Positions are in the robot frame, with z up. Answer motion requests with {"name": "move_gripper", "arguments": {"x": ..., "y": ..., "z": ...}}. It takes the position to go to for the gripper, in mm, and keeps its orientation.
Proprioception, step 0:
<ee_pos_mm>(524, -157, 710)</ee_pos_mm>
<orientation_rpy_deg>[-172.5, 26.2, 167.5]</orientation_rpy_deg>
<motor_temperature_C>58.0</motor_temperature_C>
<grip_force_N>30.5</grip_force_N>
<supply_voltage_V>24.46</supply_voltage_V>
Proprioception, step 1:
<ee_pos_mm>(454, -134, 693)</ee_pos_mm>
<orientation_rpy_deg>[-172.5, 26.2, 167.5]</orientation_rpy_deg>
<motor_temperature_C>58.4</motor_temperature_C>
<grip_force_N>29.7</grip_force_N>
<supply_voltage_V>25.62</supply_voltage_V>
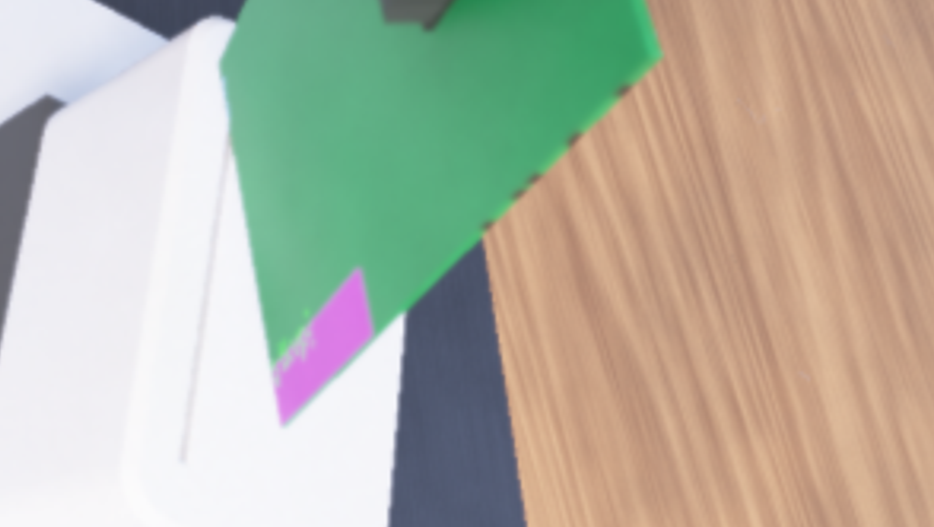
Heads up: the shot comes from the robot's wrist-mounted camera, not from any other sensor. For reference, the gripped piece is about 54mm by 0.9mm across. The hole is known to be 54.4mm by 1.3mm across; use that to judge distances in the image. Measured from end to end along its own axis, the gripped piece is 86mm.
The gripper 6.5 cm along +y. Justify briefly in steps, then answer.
Now at (454, -134, 693)
Move by (0, 65, 0)
x: 454 + 0 = 454
y: -134 + 65 = -69
z: 693 + 0 = 693
Answer: {"name": "move_gripper", "arguments": {"x": 454, "y": -69, "z": 693}}

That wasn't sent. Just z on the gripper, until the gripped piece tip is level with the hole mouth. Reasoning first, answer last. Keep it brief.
Now at (454, -134, 693)
Move by (0, 0, -10)
x: 454 + 0 = 454
y: -134 + 0 = -134
z: 693 - 10 = 683
Answer: {"name": "move_gripper", "arguments": {"x": 454, "y": -134, "z": 683}}

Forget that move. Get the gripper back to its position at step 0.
{"name": "move_gripper", "arguments": {"x": 524, "y": -157, "z": 710}}
